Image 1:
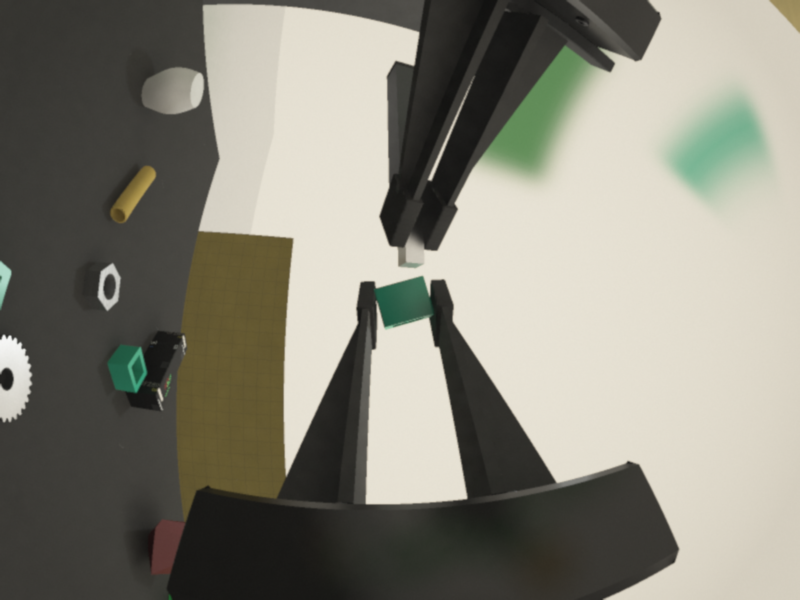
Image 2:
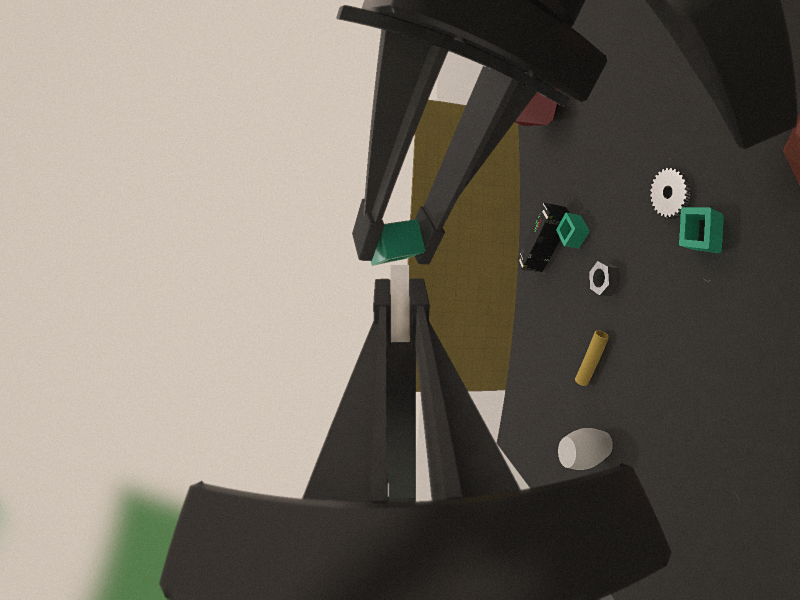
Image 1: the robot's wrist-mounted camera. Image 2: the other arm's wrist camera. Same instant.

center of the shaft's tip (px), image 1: [411, 265]
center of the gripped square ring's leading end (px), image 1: [398, 286]
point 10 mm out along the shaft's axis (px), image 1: [412, 286]
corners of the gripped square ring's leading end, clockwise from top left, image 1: [373, 288], [423, 275], [419, 284], [376, 296]
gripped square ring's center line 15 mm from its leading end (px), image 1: [406, 315]
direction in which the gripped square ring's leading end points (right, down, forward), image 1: [-0.27, -0.95, 0.13]
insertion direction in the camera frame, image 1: [-0.03, -0.99, 0.14]
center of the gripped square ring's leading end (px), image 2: [397, 259]
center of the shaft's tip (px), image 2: [399, 266]
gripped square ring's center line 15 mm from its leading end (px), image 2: [391, 233]
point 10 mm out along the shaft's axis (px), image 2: [399, 247]
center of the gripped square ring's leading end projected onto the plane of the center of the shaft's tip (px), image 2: [397, 271]
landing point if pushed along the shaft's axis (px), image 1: [397, 273]

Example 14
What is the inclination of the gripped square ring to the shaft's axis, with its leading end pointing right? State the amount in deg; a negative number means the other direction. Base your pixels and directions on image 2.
13

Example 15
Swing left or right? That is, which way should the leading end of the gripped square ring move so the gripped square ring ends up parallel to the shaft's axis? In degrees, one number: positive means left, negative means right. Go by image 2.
13

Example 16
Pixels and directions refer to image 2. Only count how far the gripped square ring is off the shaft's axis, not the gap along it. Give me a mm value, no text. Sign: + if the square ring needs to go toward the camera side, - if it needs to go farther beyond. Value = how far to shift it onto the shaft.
16.6

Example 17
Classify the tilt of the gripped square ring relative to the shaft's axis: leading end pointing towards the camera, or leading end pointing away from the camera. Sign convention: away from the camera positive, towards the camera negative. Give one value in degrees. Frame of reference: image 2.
6

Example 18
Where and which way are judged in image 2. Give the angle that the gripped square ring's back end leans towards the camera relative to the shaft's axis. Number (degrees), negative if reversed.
6

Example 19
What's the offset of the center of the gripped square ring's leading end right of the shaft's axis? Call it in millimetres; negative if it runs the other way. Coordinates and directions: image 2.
-0.8

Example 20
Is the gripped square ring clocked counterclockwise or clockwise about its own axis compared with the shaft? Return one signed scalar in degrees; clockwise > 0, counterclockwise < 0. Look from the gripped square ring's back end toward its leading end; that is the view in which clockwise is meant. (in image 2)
-22

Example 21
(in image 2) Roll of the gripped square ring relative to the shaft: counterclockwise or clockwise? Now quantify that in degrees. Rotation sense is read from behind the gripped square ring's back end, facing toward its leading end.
counterclockwise, 22°
